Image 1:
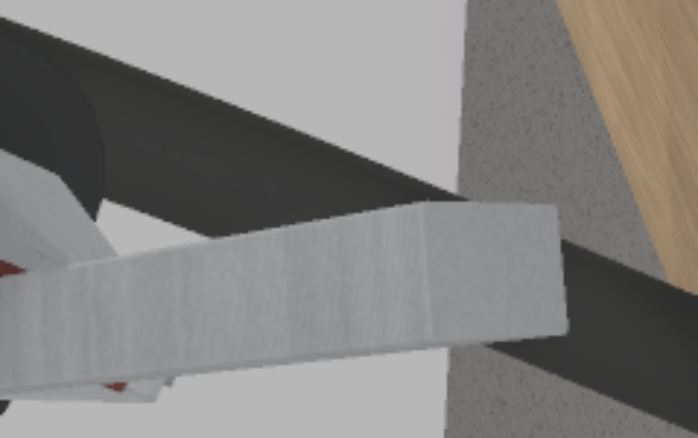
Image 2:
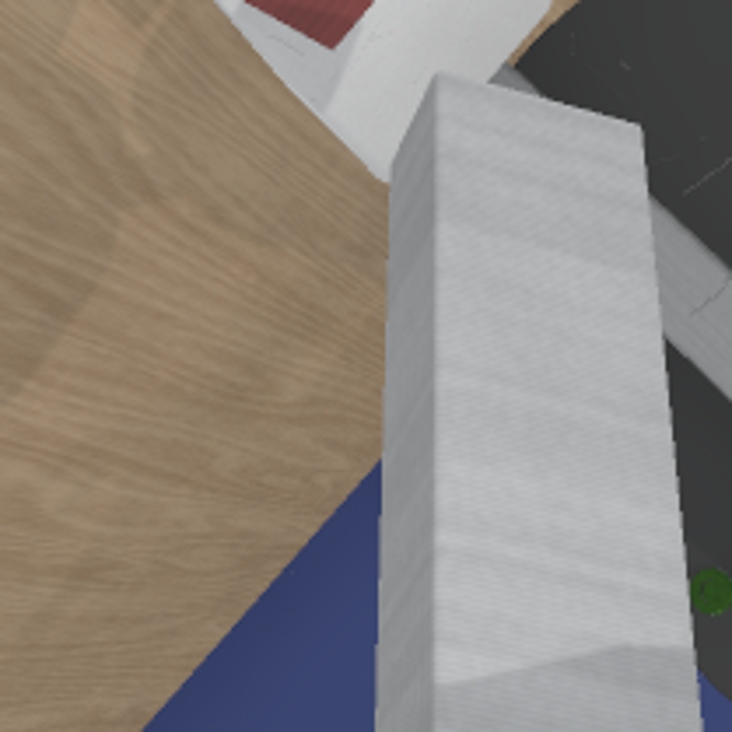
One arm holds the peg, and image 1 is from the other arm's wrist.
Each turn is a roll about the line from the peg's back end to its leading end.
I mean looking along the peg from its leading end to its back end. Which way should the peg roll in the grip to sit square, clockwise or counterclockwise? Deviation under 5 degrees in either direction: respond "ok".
clockwise
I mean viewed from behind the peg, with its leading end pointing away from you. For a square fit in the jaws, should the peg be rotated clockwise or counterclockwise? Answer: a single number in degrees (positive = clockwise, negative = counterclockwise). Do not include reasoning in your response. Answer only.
-18.8
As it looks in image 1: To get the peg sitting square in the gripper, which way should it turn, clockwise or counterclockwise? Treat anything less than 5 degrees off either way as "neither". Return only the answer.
clockwise
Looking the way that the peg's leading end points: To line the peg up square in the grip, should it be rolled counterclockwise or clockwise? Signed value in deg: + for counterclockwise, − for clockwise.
18.8
